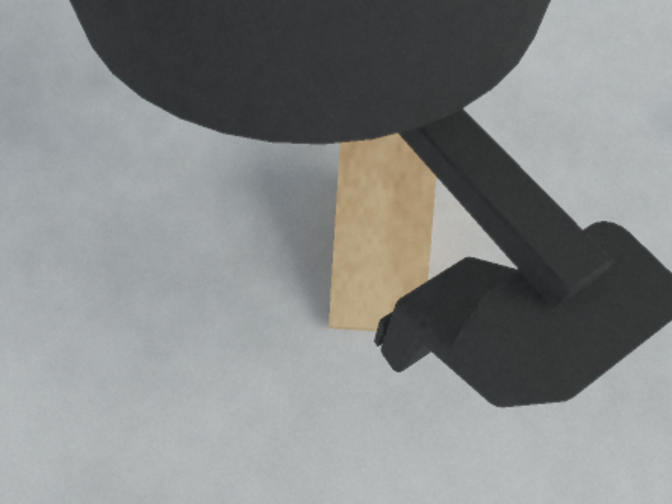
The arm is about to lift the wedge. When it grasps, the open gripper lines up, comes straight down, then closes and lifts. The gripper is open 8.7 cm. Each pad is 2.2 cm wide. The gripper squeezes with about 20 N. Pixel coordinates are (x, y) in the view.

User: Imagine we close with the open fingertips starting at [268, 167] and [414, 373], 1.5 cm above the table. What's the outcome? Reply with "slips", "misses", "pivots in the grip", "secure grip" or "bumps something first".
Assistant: slips
